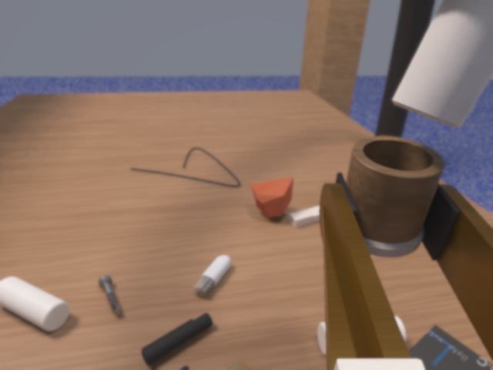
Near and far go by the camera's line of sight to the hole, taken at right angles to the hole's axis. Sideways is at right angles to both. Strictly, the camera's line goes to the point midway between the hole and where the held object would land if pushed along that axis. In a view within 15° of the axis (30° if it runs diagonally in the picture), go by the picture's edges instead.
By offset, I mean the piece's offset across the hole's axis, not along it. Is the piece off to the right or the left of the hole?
It's off to the right.
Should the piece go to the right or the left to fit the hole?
It should go to the left.
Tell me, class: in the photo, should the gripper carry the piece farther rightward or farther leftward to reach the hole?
It should carry it farther leftward.
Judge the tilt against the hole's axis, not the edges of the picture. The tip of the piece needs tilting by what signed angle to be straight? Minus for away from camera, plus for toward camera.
-18°
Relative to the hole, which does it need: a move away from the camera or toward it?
toward
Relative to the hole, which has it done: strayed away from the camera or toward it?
away
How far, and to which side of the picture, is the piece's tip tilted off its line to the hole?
12° to the left
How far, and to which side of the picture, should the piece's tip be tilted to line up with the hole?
12° to the right
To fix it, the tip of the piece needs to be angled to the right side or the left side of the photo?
It needs to be angled to the right side.
